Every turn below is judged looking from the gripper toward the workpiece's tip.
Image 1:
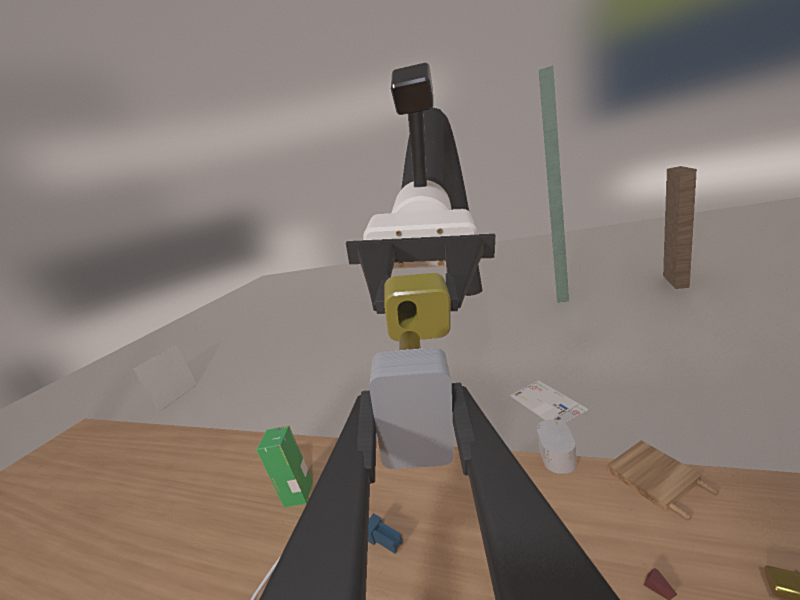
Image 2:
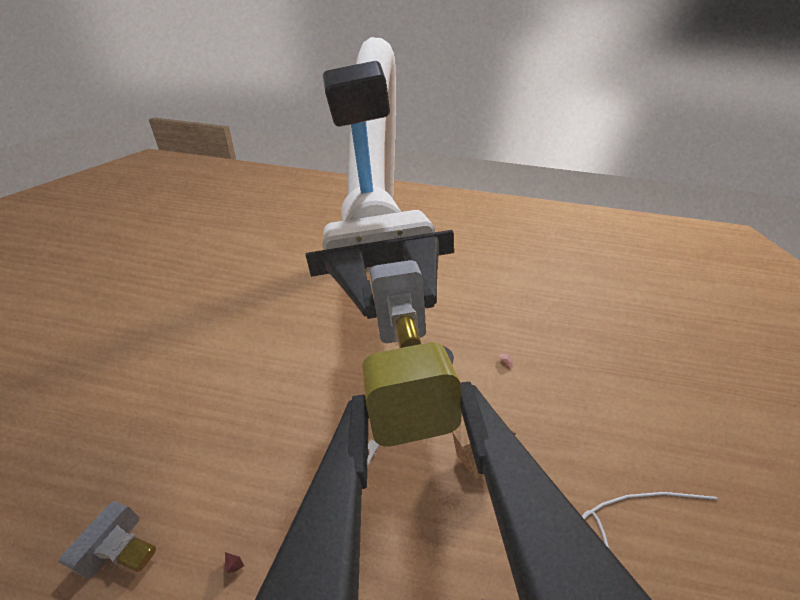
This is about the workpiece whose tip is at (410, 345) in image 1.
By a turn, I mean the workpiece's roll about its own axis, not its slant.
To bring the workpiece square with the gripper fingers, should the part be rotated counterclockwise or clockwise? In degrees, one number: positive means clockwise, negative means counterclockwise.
0
